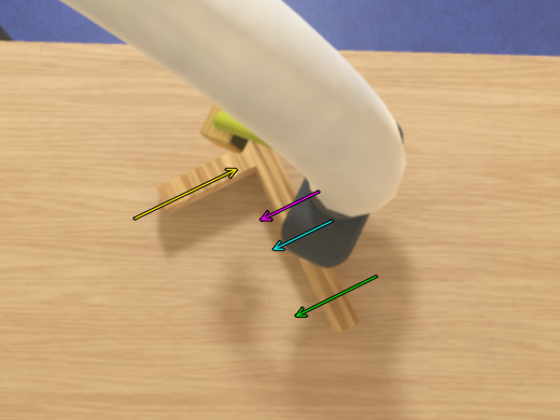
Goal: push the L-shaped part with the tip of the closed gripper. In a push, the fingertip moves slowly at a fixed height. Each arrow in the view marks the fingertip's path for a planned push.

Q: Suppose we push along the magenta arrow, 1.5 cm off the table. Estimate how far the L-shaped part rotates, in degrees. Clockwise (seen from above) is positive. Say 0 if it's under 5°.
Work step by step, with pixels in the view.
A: The push goes from [318, 191] to [261, 219].
In the view, it goes mostly left.
The center of mass is at [270, 216].
The push's line passes through the center of mass.
Pushing left, through the center of mass, slides it with almost no turn.
Answer: 0
